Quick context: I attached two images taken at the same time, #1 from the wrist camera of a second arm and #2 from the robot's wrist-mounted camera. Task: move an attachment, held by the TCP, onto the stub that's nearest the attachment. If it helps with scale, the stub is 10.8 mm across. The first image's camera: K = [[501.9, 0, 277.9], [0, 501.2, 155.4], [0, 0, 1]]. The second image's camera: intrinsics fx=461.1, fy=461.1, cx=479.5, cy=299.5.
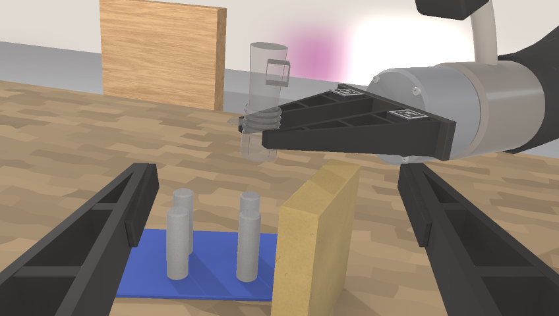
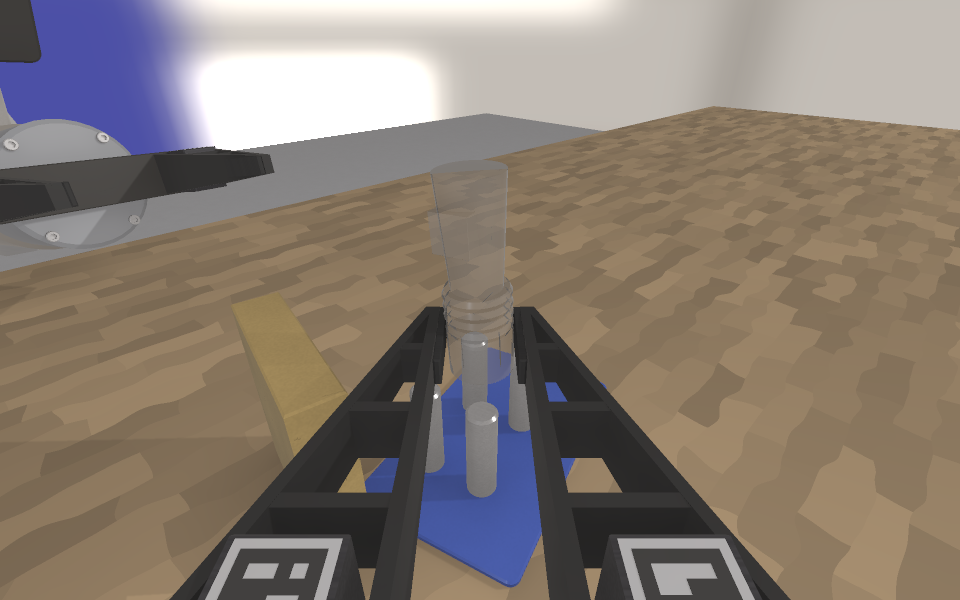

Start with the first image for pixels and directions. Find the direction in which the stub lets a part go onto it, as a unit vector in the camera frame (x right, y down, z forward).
[-0.07, 0.94, 0.34]
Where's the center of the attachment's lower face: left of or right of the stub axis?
right
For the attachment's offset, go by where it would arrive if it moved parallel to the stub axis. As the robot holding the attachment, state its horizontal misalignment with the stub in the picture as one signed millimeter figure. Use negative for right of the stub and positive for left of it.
-3 mm
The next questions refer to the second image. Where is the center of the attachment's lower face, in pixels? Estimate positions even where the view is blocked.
(482, 364)
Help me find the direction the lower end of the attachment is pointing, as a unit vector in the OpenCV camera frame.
[0.06, 0.86, 0.50]
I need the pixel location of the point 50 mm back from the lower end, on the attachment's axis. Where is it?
(471, 199)
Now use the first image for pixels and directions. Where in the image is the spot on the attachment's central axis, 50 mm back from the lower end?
(267, 61)
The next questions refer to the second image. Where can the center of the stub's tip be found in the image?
(481, 411)
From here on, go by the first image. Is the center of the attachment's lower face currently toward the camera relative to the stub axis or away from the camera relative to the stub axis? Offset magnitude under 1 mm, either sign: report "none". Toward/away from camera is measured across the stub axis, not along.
away
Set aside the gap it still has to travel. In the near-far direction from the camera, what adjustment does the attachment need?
Move it nearer the camera.
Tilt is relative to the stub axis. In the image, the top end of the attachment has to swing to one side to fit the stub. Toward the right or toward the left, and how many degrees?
Toward the left, 1.7°
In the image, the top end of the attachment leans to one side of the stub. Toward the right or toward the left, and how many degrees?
Toward the right, 1.7°
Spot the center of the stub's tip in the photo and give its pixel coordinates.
(250, 194)
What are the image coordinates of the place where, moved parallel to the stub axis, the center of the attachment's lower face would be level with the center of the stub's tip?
(255, 193)
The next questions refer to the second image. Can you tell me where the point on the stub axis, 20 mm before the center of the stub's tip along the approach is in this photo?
(481, 362)
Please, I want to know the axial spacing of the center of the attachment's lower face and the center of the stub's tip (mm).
22 mm
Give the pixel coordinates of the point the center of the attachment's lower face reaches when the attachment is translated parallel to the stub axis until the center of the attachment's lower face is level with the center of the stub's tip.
(482, 418)
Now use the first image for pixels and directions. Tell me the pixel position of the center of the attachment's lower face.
(258, 155)
